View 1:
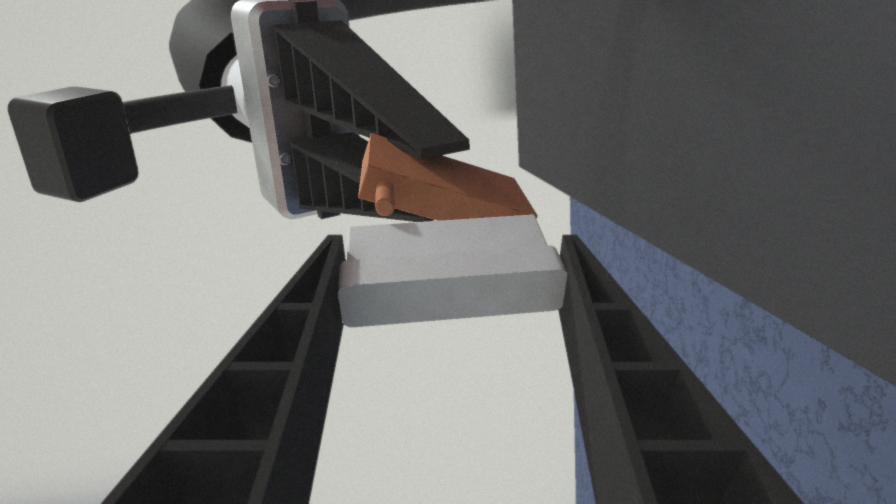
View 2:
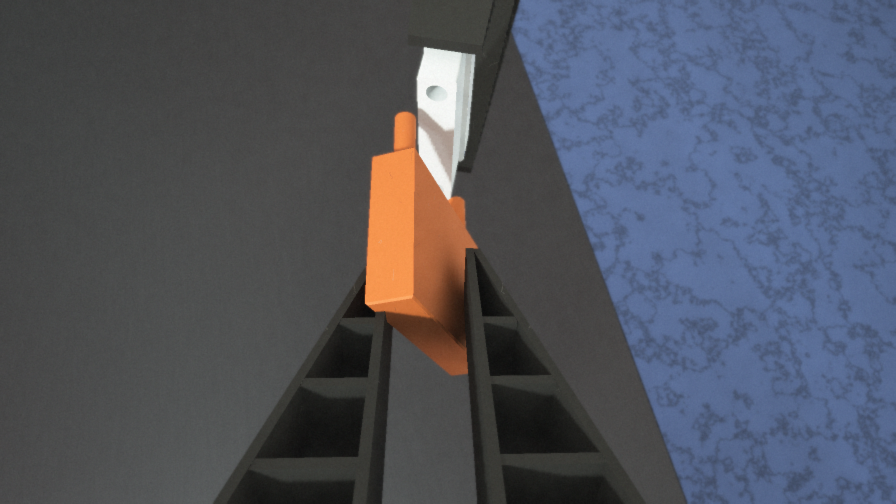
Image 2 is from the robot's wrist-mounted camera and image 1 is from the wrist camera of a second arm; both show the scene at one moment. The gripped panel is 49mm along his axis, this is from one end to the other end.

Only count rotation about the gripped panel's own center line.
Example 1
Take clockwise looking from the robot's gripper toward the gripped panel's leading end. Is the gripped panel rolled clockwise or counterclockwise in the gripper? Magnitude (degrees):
20.6° counterclockwise
